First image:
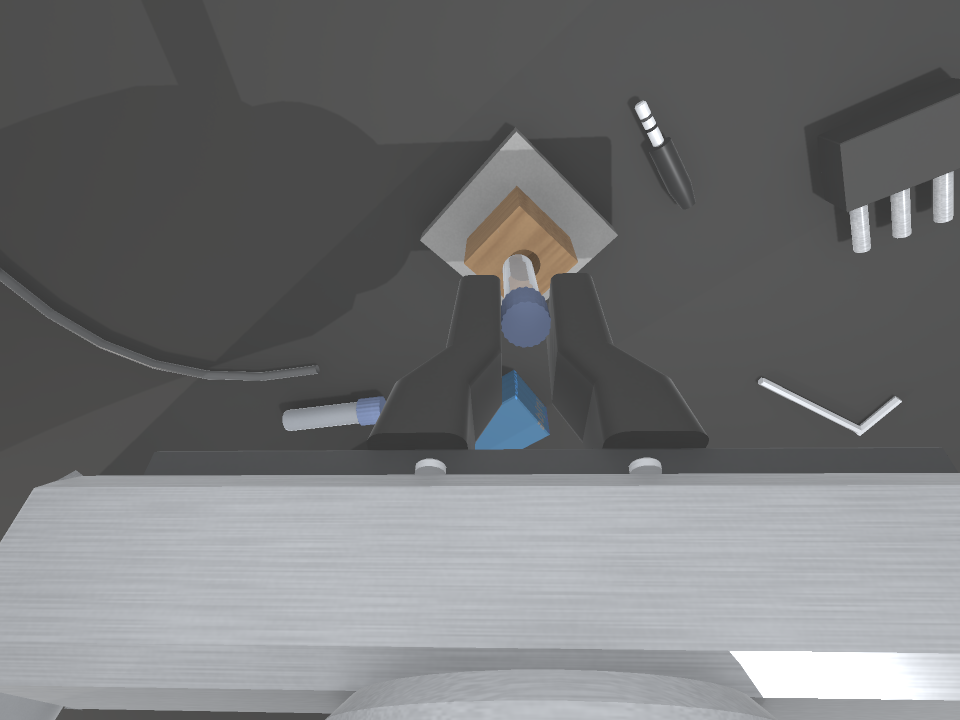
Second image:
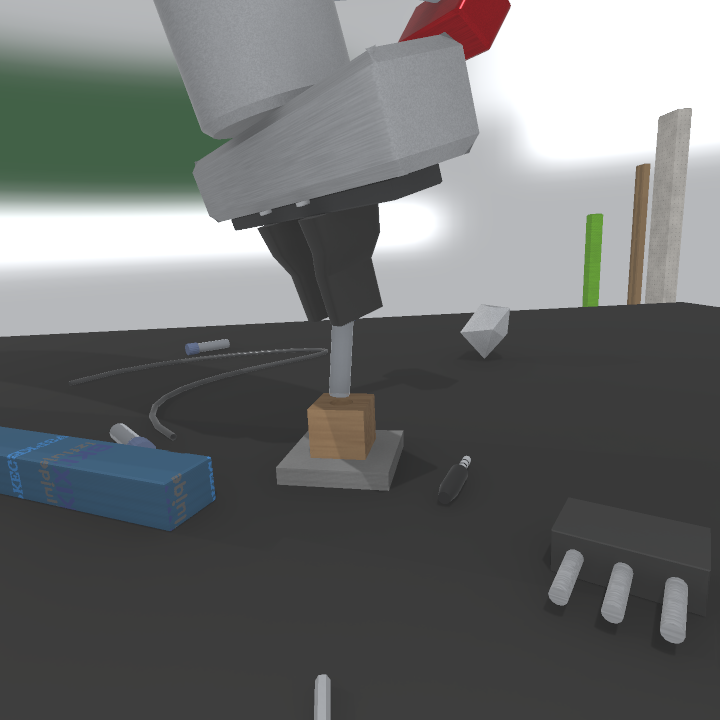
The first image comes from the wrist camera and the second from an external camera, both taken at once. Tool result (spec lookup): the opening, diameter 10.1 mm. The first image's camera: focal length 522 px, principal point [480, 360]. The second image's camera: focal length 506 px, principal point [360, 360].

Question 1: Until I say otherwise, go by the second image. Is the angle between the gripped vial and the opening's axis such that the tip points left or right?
Left
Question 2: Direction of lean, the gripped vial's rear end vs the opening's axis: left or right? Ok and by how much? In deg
Right, 6°
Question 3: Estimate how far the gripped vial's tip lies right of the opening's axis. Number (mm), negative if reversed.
-1
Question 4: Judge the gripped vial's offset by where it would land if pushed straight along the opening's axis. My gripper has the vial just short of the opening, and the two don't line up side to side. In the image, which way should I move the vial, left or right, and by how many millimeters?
Right, 1 mm
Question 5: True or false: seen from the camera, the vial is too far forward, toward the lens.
False
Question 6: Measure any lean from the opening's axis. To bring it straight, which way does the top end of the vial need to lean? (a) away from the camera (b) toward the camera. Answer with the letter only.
b
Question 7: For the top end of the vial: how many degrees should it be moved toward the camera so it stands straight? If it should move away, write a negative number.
+3°
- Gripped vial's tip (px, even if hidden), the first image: [517, 268]
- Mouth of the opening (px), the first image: [523, 265]
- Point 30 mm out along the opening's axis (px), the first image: [528, 312]
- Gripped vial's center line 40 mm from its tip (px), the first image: [525, 320]
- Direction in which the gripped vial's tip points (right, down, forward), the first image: [0.02, -0.45, 0.89]
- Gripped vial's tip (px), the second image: [339, 395]
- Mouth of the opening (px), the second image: [341, 402]
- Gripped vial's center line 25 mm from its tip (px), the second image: [342, 337]
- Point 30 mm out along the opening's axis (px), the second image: [337, 333]
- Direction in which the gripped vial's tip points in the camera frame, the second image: [-0.05, 0.99, 0.16]
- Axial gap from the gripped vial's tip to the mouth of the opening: 3 mm
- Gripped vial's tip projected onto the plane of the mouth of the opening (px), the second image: [339, 401]
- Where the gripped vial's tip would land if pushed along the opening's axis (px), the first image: [517, 264]
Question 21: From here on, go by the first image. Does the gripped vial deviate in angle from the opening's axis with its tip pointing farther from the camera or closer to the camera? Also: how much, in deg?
Farther, 6°
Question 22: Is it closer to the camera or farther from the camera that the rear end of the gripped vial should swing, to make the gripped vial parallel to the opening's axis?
Farther
